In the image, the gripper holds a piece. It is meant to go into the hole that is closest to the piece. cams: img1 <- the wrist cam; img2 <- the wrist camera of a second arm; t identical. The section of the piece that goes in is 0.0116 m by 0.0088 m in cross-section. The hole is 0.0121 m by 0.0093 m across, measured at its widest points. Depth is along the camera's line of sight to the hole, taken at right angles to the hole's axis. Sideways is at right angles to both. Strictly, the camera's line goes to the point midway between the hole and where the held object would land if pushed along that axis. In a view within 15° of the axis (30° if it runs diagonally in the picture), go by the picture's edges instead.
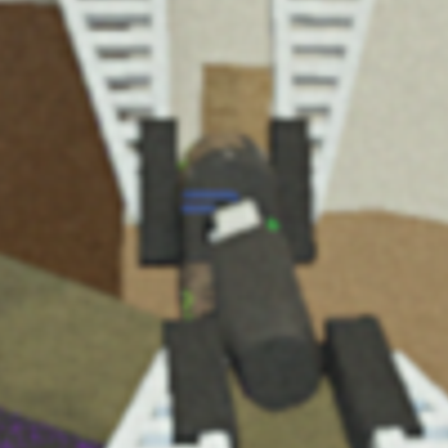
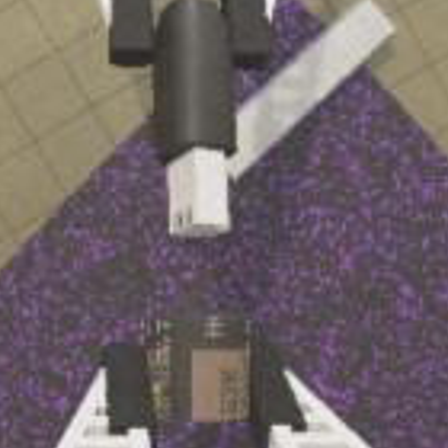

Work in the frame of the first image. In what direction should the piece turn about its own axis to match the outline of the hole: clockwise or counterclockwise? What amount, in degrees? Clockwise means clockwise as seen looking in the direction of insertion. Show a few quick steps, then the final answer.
Across its tip, its midline runs from (220, 242) to (266, 226)
Matched to the hole, that would run from (219, 234) to (267, 234)
So it's rolled about 20° counterclockwise
So: clockwise, 20 degrees

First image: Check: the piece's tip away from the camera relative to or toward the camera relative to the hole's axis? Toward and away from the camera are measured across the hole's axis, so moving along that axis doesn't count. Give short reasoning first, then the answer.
The first image: tip at (243, 234), hole at (233, 230)
The second image: tip at (198, 230), hole at (195, 314)
Let g be the gap along the axis, d the offset away from the first image's camera, and s the offset to the right in the first image
s ≈ 1.5 mm
In the first image it looks 1.3 mm out along the axis: 0.33 g + 0.95 d - 0.01 s = 1.3
In the second image it looks 16.4 mm out along the axis: 1.0 g - 0.02 d + 0.01 s = 16.4
Solving: g = 16.3 mm, d = -4.3 mm
So: toward

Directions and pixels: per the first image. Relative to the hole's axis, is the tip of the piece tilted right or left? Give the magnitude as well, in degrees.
right, 2 degrees

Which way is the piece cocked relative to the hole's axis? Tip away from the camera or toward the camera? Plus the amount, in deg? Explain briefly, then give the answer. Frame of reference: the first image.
If it were straight, the piece would be seen about 19° from end-on
It's seen about 25° from end-on
Its rear end leans 25 - 19 = 6° away from the camera, so its tip points toward the camera
So: toward, 6 degrees
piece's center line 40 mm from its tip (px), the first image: (272, 344)
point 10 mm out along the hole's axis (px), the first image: (239, 246)
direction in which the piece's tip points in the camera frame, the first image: [0.01, -0.44, 0.90]
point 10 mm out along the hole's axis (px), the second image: (195, 264)
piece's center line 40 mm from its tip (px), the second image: (190, 45)
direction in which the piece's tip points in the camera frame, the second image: [0.00, 0.99, -0.12]
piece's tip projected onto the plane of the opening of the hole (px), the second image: (198, 313)
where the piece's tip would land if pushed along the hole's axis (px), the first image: (234, 208)

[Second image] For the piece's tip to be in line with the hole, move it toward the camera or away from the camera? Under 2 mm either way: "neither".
away

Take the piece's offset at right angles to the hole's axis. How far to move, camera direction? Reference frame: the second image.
4.4 mm away from the camera.

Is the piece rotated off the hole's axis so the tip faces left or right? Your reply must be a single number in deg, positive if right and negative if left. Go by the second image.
+1
